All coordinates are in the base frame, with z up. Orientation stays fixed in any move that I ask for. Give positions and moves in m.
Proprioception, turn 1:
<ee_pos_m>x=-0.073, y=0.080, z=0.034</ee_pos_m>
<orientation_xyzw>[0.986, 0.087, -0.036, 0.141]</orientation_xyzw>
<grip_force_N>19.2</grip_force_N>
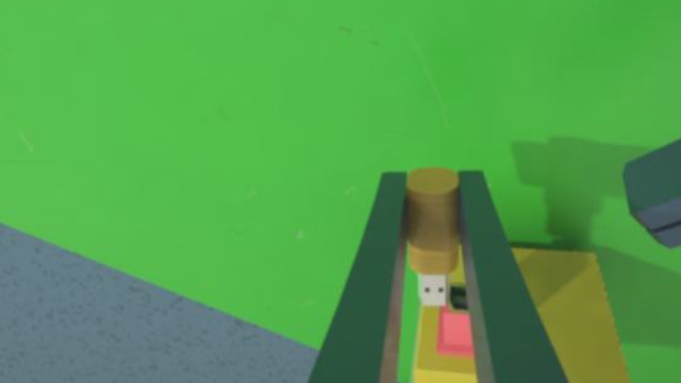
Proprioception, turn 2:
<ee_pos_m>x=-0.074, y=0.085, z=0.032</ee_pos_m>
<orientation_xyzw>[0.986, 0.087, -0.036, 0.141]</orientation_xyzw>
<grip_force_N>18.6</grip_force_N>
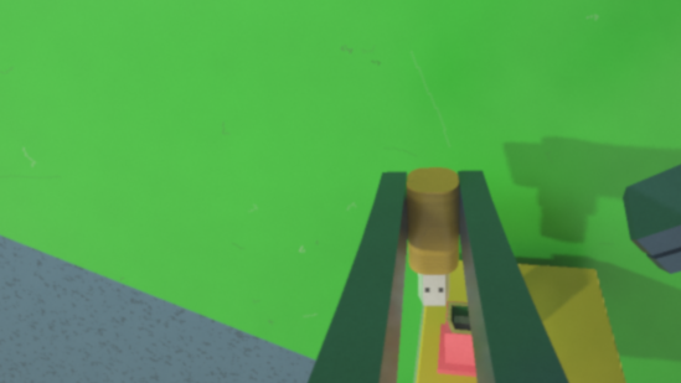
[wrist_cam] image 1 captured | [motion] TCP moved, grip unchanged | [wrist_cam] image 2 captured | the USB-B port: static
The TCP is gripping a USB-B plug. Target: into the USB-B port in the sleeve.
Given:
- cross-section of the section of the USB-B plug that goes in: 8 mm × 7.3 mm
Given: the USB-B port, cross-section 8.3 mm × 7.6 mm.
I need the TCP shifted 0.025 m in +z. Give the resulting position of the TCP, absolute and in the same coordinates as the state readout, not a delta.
x=-0.074, y=0.085, z=0.057
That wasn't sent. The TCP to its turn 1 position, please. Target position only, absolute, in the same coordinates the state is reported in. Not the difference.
x=-0.073, y=0.080, z=0.034
